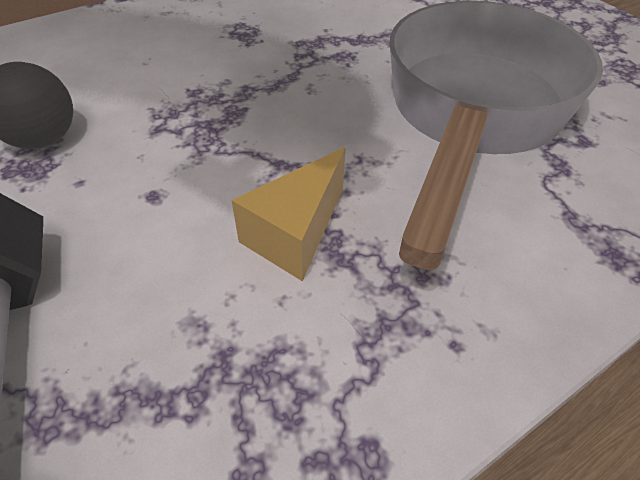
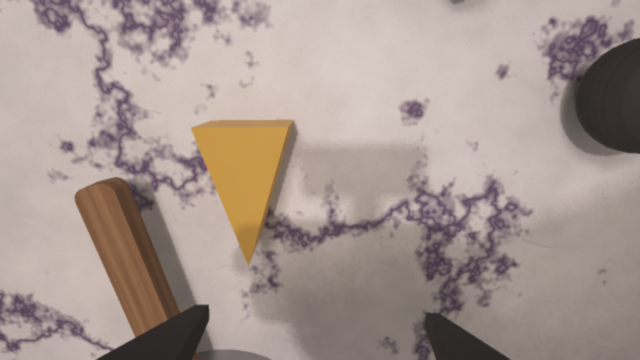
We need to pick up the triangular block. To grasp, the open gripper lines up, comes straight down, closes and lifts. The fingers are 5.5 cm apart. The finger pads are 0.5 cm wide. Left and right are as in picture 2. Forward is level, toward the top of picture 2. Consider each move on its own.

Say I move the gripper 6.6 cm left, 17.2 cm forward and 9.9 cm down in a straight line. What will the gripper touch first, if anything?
Nothing

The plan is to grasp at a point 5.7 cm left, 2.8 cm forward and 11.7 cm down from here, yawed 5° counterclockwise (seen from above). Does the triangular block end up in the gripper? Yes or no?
No

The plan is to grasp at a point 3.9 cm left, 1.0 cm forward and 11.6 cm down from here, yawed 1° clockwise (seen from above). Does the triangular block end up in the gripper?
Yes
